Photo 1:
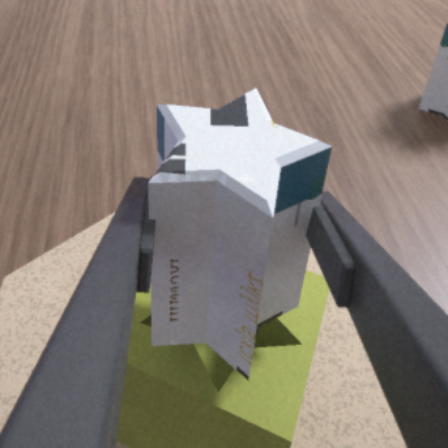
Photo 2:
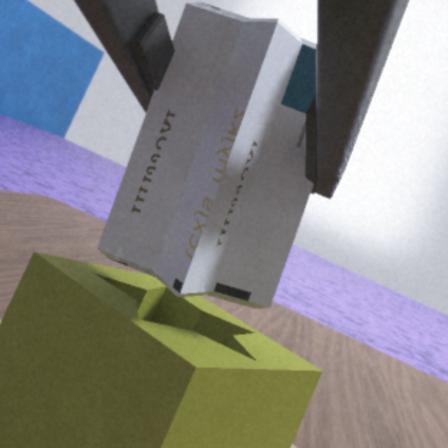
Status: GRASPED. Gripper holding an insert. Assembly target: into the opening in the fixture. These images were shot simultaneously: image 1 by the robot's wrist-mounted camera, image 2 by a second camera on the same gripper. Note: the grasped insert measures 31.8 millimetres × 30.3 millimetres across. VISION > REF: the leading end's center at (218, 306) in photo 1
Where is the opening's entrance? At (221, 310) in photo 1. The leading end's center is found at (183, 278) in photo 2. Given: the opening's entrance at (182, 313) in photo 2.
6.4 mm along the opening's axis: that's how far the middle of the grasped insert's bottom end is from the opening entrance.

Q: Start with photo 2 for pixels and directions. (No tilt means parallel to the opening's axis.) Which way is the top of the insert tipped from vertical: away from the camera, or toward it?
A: toward
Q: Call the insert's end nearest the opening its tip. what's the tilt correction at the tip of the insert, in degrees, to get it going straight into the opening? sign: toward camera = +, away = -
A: +3°
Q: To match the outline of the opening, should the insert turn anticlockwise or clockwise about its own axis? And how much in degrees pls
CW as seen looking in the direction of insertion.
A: 22 degrees clockwise
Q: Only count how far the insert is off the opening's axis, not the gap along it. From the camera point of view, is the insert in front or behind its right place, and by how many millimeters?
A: In front, 3 mm
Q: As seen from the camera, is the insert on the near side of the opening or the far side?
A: near
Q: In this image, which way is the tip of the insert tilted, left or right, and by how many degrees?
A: Right, 4 degrees
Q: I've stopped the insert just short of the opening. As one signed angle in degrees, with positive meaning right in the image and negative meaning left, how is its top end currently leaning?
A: -4°
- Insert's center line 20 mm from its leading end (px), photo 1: (224, 245)
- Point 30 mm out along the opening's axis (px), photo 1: (238, 212)
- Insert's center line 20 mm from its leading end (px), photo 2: (220, 174)
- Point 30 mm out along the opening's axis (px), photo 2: (248, 166)
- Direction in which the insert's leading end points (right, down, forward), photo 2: [-0.34, 0.94, -0.03]
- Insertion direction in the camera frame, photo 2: [-0.41, 0.91, -0.08]
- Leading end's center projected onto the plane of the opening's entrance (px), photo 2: (168, 311)
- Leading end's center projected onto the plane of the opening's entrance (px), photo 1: (215, 326)
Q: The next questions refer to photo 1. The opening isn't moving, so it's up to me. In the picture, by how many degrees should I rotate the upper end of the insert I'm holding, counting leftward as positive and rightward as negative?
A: -3°
